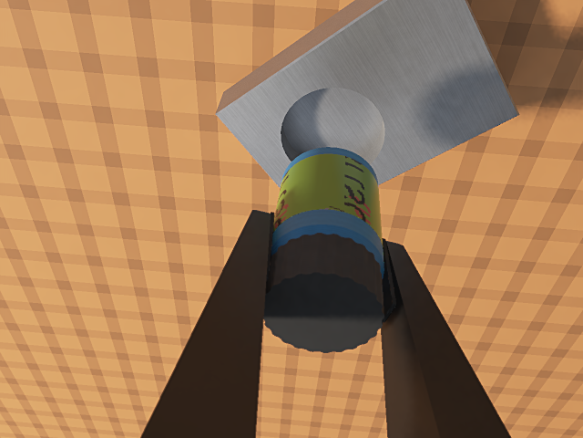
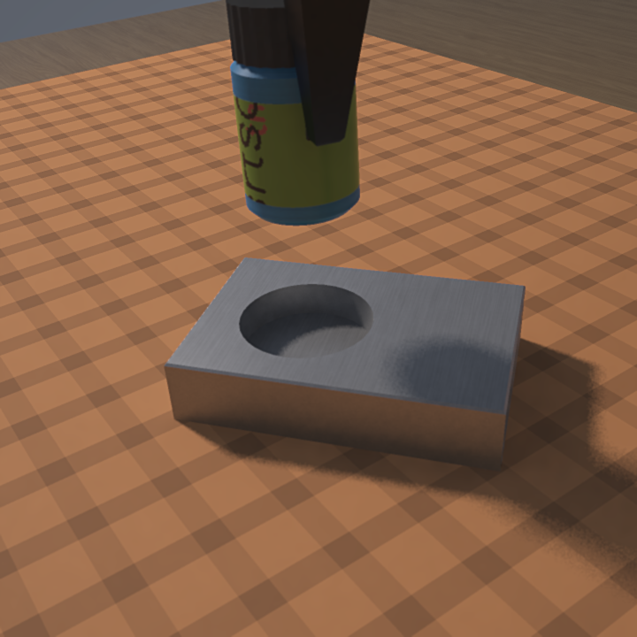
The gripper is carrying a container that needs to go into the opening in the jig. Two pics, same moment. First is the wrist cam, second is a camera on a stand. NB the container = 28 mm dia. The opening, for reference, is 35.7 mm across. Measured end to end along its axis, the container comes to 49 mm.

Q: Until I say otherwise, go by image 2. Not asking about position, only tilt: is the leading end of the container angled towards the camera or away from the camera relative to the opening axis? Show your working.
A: If it were straight, the container would be seen about 65° from end-on
It's seen about 67° from end-on
Its tail end leans 67 - 65 = 2° away from the camera, so its leading end points towards the camera
Final answer: Towards
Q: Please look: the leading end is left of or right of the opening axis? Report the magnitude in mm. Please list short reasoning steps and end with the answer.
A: Leading end at x=303, y=205, opening at x=306, y=318
Gap along the axis ≈ 31.8 mm
Pushed straight in, it lands at x=310, y=313
Its miss has a component of 4.9 px right
Scale that way ≈ 3.76 px/mm
Offset = 4.9 / 3.76 = 1.3 mm
Final answer: Right, 1.3 mm
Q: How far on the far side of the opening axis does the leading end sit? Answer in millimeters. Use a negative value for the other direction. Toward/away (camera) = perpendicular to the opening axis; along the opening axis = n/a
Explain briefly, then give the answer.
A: Image 2: leading end at x=303, y=205, opening at x=306, y=318
Image 1: leading end at x=329, y=185, opening at x=332, y=136
Let g be the gap along the axis, d the offset away from image 2's camera, and s the offset to the right in image 2
s ≈ 1.3 mm
In image 2 it looks 27.8 mm out along the axis: 0.84 g + 0.55 d = 27.8
In image 1 it looks 13.9 mm out along the axis: 0.5 g - 0.54 d - 0.67 s = 13.9
Solving: g = 31.8 mm, d = 2.0 mm
Final answer: 2.0
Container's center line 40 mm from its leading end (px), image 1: x=323, y=286
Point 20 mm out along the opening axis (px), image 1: x=332, y=169
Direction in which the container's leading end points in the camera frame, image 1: [0.11, -0.64, 0.76]
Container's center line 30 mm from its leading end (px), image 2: x=294, y=82
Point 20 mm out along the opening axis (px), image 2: x=301, y=252
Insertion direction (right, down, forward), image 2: [0.05, 0.84, 0.55]
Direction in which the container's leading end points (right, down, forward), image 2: [0.06, 0.85, 0.52]
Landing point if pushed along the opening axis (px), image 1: x=329, y=130
